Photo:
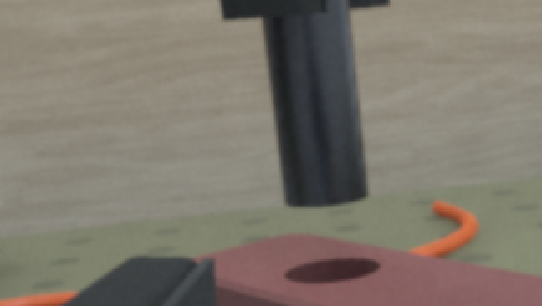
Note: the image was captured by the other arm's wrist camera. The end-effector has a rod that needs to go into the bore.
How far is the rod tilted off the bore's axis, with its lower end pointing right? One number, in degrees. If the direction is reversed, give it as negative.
0
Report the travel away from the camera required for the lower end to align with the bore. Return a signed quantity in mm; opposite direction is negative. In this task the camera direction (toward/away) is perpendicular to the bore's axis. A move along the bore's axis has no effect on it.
-15.7
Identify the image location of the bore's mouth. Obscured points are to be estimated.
(332, 270)
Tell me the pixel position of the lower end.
(326, 198)
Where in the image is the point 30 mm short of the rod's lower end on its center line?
(307, 33)
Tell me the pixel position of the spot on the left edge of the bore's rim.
(284, 275)
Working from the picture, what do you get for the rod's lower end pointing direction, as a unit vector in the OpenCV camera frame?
[0.09, 0.95, 0.31]
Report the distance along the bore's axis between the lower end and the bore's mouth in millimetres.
9.9 mm
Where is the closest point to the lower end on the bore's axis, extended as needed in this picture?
(326, 214)
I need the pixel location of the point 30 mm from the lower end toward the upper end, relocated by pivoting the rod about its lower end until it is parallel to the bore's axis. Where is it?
(307, 33)
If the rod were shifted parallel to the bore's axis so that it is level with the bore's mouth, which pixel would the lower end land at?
(332, 250)
